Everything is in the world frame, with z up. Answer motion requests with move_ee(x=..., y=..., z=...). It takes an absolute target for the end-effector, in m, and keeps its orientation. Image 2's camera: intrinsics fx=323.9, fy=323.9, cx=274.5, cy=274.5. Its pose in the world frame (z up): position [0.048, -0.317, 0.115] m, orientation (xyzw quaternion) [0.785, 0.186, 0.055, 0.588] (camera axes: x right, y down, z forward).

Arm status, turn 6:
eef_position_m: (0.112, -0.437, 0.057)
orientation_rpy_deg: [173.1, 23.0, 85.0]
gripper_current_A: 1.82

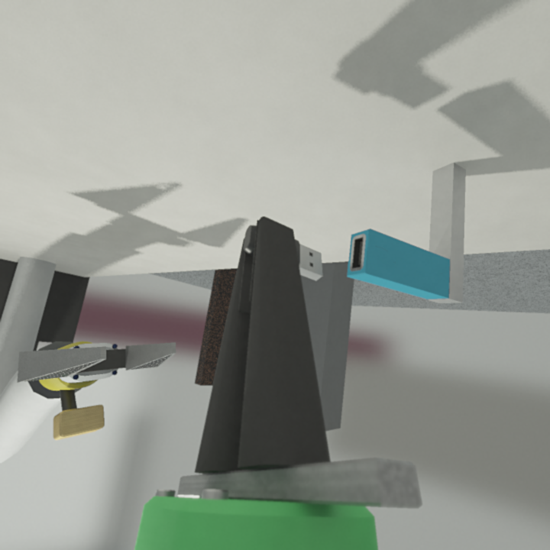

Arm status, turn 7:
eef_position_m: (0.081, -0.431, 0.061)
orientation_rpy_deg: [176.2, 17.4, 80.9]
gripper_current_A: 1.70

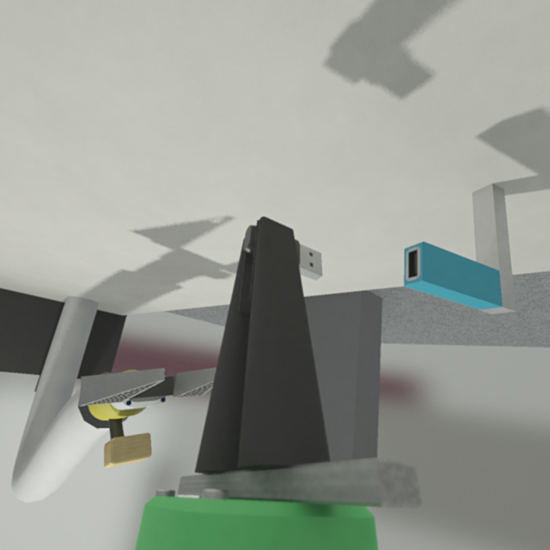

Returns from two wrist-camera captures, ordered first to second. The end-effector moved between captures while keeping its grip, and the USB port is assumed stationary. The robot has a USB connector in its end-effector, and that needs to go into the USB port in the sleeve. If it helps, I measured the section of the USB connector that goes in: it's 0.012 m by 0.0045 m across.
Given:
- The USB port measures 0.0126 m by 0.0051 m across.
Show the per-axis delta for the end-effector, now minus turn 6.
(-0.031, 0.006, 0.004)

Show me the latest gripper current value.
1.70 A

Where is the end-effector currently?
(0.081, -0.431, 0.061)
